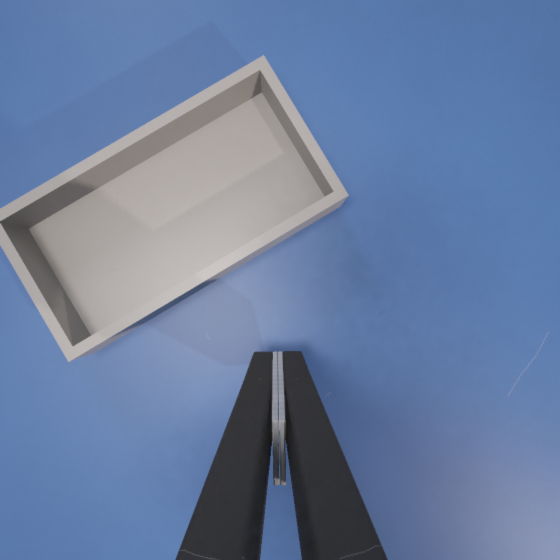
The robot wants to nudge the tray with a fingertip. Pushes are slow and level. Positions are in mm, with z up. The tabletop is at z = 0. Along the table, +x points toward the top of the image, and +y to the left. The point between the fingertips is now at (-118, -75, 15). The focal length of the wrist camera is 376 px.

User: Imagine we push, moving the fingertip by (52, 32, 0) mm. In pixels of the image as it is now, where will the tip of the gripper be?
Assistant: (194, 238)

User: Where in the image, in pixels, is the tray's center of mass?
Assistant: (176, 213)

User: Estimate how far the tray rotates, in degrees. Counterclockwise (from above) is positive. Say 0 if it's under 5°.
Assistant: 0

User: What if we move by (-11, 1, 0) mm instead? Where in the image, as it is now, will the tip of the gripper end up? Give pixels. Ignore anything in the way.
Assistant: (275, 404)

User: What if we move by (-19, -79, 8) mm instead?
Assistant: (500, 436)

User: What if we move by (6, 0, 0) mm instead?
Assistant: (278, 361)

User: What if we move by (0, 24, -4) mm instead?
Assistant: (216, 374)

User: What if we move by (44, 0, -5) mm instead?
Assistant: (277, 260)

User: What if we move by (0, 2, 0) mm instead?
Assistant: (272, 376)
